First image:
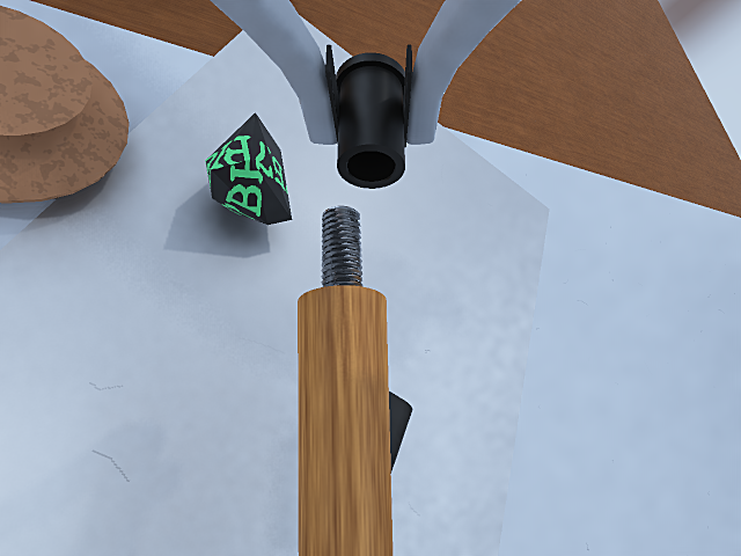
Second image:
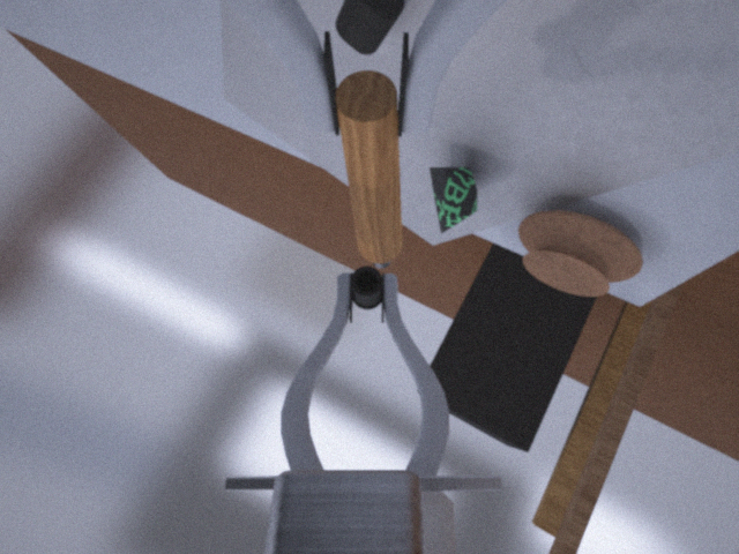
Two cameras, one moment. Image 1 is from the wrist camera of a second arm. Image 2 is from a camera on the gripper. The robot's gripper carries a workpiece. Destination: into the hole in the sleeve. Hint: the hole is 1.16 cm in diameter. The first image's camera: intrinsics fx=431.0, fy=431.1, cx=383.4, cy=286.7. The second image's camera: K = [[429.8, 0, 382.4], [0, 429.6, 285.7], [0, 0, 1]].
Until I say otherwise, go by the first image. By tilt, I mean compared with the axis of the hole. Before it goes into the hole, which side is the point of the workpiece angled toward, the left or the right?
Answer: It's angled toward the left.
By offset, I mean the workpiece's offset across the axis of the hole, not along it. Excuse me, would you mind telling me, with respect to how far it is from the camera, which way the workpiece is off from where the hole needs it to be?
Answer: Too far from the camera
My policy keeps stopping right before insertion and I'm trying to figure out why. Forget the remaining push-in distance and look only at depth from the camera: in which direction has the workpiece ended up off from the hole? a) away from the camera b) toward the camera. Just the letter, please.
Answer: a
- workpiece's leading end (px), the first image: (341, 215)
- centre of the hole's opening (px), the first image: (371, 168)
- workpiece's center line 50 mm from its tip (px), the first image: (344, 418)
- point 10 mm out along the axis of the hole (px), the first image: (371, 202)
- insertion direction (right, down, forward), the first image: [-0.01, -0.92, 0.39]
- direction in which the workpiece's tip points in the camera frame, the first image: [-0.05, -0.93, 0.38]
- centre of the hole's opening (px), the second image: (366, 280)
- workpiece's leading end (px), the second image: (381, 259)
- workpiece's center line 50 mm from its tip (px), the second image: (377, 218)
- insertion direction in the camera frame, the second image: [-0.01, 0.26, 0.97]
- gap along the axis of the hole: 0.8 cm
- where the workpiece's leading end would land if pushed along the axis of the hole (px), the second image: (381, 264)
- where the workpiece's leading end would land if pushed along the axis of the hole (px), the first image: (342, 190)
